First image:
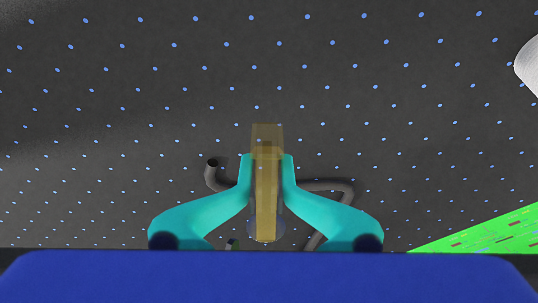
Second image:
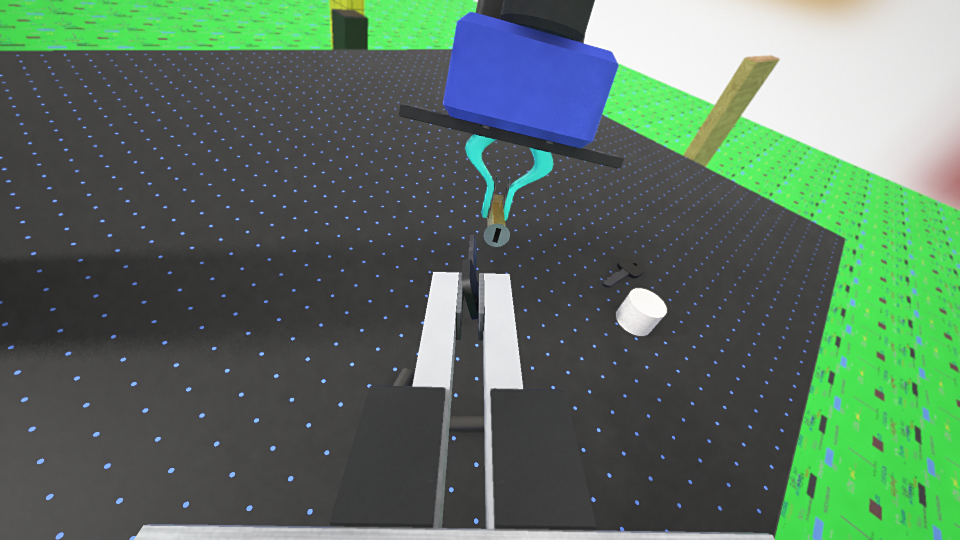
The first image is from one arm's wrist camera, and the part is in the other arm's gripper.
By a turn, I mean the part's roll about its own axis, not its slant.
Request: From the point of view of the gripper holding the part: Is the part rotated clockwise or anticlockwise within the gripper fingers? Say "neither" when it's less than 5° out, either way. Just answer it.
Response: Anticlockwise
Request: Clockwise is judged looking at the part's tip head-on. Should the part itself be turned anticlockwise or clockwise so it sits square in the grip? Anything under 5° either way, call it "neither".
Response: Anticlockwise
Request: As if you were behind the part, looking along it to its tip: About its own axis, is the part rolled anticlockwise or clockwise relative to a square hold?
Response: Anticlockwise
